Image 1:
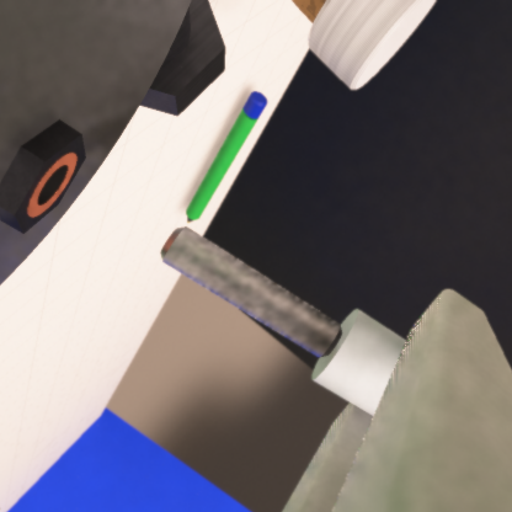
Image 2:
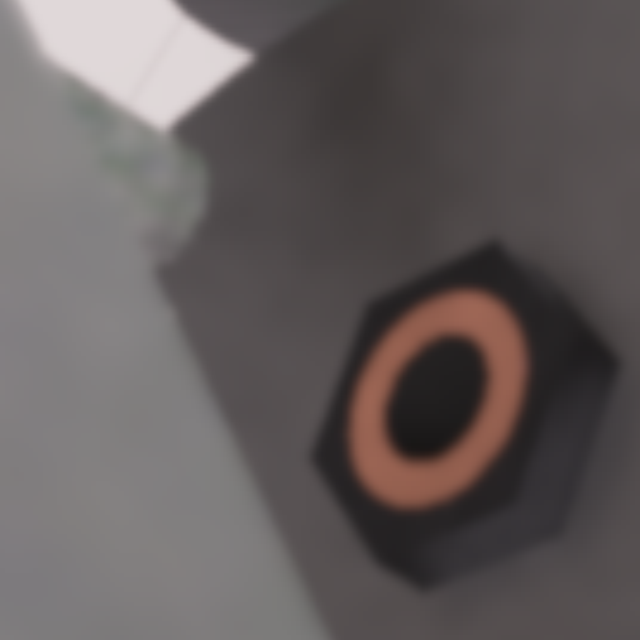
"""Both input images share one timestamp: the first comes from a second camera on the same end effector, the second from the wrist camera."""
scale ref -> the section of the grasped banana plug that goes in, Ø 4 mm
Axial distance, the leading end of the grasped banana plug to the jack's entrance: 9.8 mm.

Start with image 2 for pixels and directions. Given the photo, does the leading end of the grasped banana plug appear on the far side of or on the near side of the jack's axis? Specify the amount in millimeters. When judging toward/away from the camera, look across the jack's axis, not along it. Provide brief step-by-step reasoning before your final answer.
Image 2: tip at [172, 218], jack at [436, 398]
Image 1: tip at [168, 240], jack at [52, 184]
Let g be the gap along the axis, d the offset away from image 2's camera, and s the offset downward in image 2
s ≈ -0.3 mm
In image 2 it looks 8.6 mm out along the axis: 0.77 g + 0.64 d = 8.6
In image 1 it looks -1.2 mm across the axis (down is positive): -0.87 d - 0.49 s = -1.2
Solving: g = 9.9 mm, d = 1.5 mm
=> 1.5 mm to the far side
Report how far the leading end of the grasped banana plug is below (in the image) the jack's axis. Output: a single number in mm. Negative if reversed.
-0.3
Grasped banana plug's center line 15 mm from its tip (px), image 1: [309, 328]
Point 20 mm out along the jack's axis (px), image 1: [259, 312]
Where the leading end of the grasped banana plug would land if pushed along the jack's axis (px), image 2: [411, 368]
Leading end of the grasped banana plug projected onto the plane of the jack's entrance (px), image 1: [63, 175]
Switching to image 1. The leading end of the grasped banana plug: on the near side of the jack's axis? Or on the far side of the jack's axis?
Far side
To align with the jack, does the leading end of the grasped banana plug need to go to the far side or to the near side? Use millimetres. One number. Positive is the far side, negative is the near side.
-1.1
